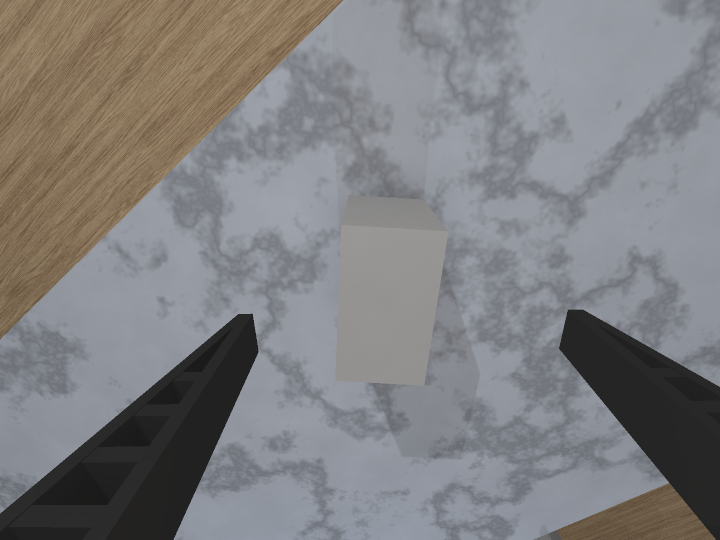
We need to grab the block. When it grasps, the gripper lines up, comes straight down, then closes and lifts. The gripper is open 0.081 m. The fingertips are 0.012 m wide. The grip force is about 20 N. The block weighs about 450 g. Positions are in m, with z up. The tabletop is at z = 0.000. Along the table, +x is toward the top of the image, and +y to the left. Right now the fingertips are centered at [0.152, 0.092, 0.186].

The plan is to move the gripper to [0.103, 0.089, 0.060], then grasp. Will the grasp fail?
No
